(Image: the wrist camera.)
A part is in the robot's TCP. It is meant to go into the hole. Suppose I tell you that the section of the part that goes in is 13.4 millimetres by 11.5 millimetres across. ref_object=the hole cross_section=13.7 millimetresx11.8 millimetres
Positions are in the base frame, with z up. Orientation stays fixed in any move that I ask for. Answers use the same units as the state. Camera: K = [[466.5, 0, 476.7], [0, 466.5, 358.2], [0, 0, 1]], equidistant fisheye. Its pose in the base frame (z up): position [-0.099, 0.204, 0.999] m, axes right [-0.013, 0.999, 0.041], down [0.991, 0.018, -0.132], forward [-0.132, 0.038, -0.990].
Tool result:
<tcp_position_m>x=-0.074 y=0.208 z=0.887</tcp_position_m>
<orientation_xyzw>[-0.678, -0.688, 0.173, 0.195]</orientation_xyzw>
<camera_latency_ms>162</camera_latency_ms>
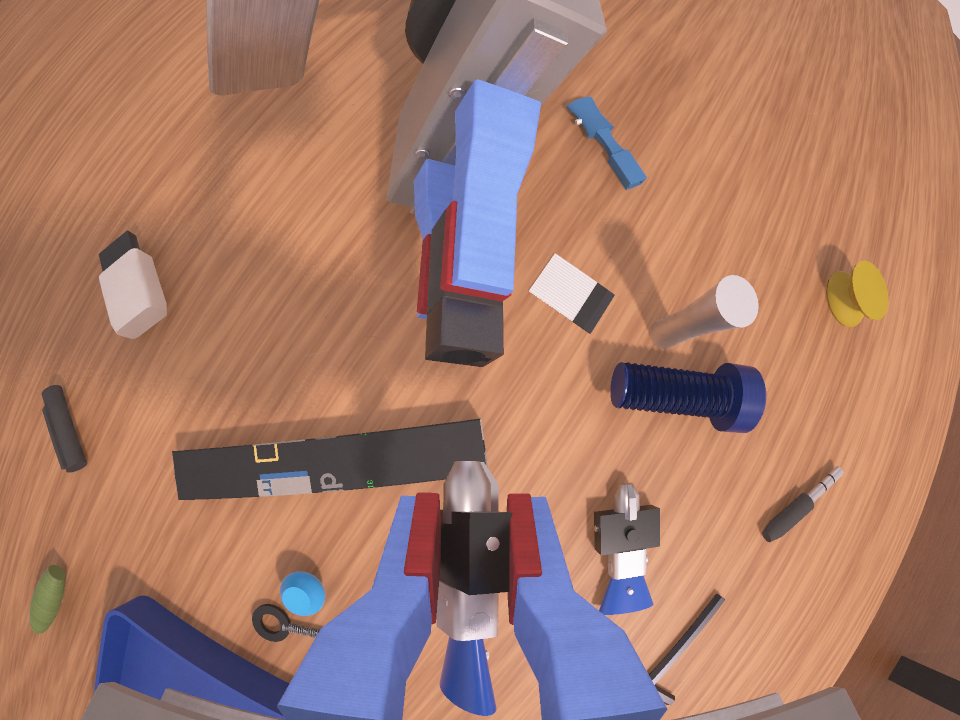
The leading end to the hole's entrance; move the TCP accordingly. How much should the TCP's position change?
x=-0.027 y=-0.001 z=-0.011
